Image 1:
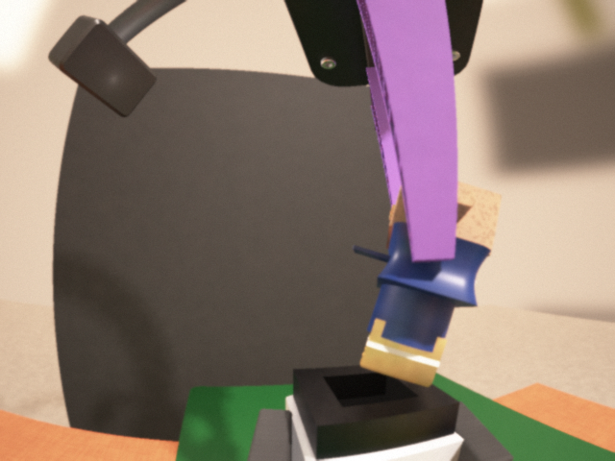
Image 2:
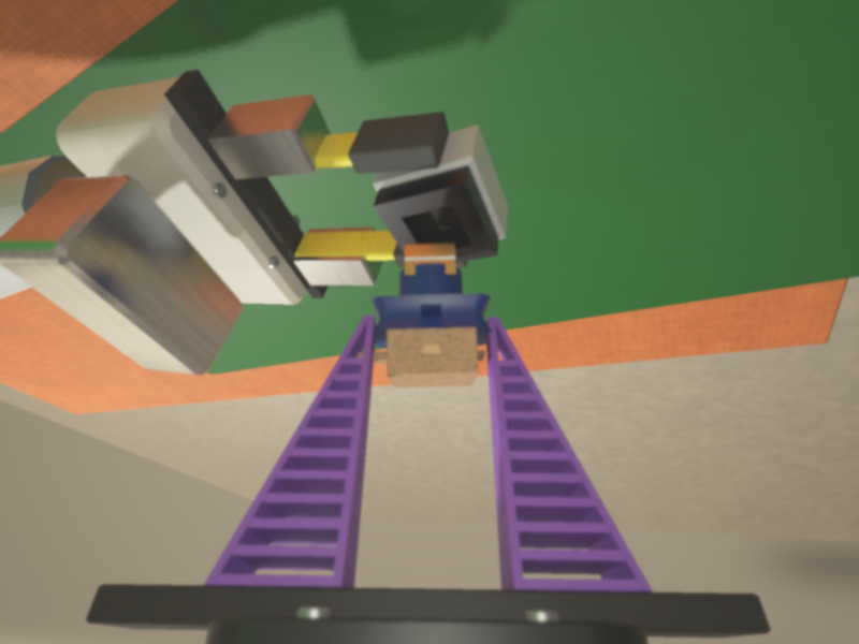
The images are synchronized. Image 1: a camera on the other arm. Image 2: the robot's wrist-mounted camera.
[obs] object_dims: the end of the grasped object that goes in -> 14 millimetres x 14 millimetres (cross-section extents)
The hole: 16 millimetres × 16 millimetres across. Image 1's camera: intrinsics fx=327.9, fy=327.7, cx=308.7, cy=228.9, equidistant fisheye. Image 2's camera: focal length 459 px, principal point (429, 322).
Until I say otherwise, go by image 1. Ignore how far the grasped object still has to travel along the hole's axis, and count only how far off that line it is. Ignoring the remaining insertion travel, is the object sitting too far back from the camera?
No.
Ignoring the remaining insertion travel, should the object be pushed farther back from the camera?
Yes.
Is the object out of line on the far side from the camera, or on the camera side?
On the camera side, 1 mm.
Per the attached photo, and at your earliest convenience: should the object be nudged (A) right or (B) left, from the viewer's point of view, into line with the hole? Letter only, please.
B
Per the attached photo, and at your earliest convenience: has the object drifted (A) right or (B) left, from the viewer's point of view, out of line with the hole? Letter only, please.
A
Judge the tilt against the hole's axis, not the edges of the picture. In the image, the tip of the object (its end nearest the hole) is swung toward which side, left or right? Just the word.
left
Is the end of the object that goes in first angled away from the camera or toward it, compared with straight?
toward
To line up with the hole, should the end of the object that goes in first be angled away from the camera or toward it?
away
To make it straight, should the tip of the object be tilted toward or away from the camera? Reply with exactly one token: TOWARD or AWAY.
AWAY
